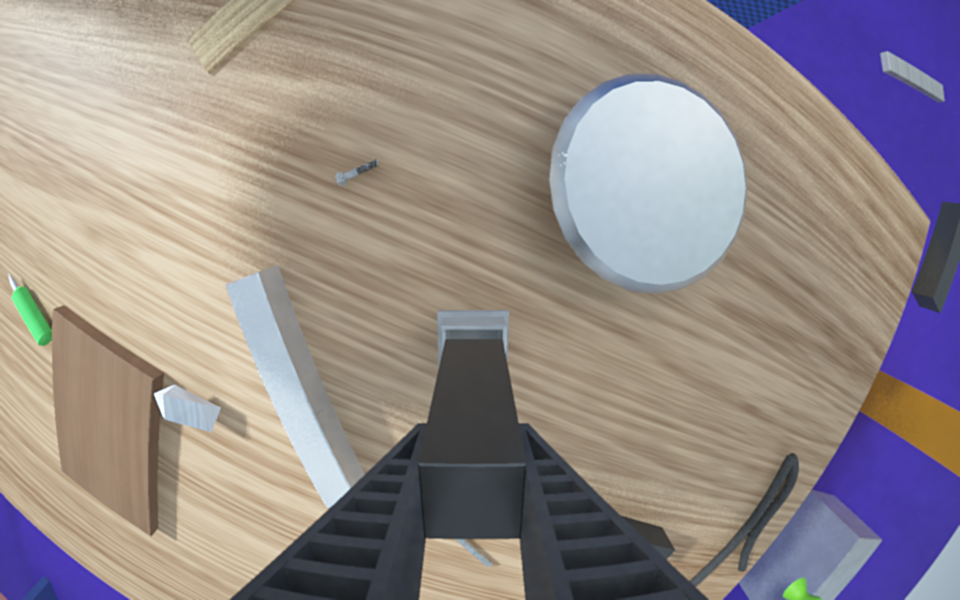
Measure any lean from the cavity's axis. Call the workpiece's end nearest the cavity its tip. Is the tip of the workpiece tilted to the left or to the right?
The tip is tilted to the right.
